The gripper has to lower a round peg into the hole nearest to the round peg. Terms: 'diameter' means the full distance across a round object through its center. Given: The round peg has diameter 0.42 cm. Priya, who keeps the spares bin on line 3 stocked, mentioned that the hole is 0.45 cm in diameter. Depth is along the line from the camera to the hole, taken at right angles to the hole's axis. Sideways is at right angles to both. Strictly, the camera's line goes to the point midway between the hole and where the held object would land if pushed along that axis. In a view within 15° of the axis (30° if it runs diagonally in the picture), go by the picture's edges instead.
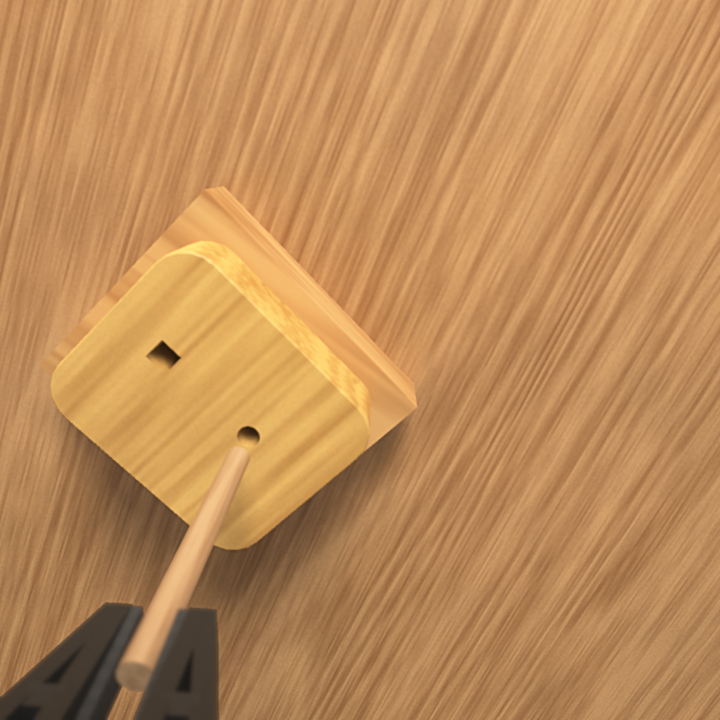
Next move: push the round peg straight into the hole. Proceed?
Yes. It's lined up and straight, so push it straight in.
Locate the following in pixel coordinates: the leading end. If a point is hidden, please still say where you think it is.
(238, 457)
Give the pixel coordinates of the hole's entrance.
(248, 436)
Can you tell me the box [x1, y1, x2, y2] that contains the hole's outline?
[237, 426, 259, 447]
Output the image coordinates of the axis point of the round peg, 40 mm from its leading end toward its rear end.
(162, 619)
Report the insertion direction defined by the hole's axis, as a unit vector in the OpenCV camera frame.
[0.04, -0.31, 0.95]
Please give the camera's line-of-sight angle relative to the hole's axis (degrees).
28°
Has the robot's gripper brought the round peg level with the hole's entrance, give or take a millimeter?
no
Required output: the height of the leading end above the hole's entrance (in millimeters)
9 mm
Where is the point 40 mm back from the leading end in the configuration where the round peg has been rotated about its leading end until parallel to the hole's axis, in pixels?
(163, 611)
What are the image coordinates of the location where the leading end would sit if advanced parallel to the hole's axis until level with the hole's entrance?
(248, 436)
